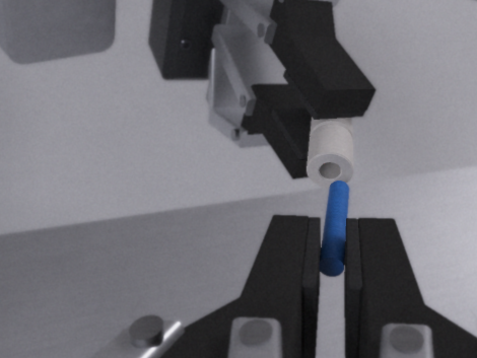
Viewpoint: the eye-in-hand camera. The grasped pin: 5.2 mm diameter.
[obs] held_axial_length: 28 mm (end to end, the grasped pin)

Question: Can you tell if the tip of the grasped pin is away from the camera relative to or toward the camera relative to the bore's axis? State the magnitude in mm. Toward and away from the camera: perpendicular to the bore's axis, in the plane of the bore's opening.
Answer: 2 mm away
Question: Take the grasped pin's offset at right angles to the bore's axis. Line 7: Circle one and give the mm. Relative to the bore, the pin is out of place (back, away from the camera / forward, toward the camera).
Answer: Back, away from the camera, 2 mm
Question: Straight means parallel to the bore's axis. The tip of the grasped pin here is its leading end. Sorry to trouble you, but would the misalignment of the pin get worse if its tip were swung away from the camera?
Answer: Yes
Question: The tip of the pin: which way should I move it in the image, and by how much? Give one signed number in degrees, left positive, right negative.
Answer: 3°
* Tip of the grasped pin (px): (339, 189)
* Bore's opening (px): (330, 171)
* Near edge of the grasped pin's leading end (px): (339, 180)
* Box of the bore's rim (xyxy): [319, 163, 340, 179]
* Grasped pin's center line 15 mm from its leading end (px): (335, 226)
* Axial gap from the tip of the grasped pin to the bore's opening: 5 mm
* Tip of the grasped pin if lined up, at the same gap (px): (329, 183)
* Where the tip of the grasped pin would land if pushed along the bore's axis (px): (339, 176)
